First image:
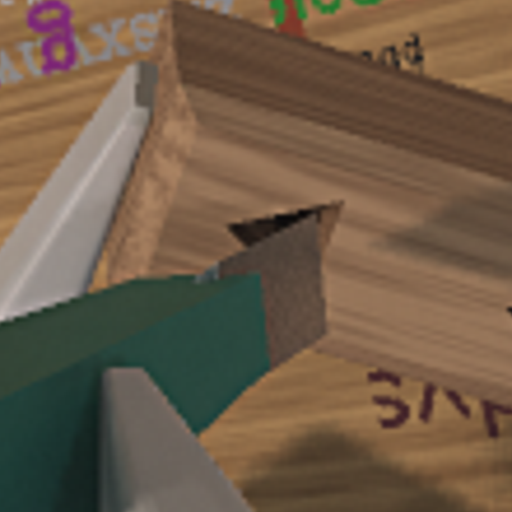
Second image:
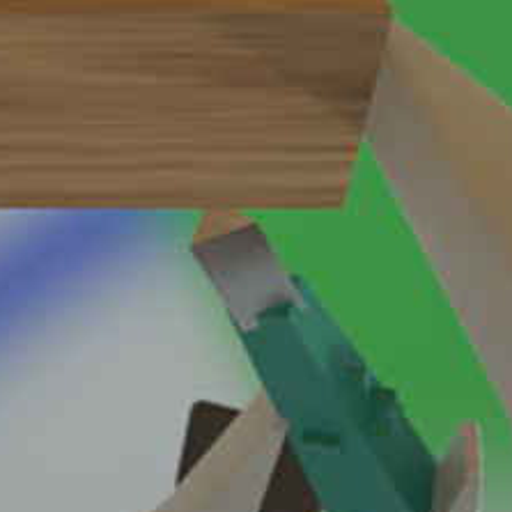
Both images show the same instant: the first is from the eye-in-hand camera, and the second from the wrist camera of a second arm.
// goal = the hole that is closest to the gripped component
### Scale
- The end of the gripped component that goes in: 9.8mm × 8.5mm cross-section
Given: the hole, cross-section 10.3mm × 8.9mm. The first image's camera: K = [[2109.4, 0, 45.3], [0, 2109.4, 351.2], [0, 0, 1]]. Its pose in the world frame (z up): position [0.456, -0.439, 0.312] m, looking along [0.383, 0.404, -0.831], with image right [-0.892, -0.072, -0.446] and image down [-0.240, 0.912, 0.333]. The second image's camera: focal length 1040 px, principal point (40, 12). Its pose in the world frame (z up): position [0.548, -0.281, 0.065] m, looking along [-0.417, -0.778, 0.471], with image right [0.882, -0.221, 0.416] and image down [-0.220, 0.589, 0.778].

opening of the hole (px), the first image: (291, 245)
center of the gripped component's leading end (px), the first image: (290, 273)
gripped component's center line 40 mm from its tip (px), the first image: (63, 400)
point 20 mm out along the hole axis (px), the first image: (313, 338)
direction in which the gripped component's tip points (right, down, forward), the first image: [0.46, -0.23, 0.86]
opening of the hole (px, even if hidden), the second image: (216, 163)
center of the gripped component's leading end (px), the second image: (218, 219)
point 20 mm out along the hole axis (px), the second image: (201, 267)
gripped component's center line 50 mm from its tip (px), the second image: (333, 407)
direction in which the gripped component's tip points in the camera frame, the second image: [-0.46, -0.71, -0.54]
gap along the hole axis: 12.4 mm
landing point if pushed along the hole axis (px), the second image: (228, 152)
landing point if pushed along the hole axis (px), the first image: (278, 219)

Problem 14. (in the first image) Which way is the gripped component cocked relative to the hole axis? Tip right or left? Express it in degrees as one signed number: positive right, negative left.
23

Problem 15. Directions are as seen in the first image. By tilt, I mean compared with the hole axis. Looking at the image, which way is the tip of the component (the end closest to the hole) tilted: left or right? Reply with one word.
right

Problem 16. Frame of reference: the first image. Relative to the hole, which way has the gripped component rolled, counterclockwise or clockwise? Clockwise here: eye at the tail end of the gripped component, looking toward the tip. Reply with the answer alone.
counterclockwise

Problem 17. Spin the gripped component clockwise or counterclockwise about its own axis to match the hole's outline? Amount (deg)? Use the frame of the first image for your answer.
clockwise, 27 degrees

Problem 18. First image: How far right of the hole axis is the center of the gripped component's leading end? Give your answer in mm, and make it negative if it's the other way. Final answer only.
-0.6

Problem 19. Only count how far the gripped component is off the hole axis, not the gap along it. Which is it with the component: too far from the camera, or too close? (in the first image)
Too close to the camera, 2.5 mm.

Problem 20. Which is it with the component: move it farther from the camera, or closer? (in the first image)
Move it farther from the camera, 2.5 mm.

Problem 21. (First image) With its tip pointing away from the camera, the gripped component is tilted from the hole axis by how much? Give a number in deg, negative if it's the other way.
15

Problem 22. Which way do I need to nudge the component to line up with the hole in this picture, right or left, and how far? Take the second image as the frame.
Left, 1.3 mm

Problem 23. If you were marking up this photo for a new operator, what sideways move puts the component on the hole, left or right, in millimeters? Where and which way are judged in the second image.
Left, 1.3 mm
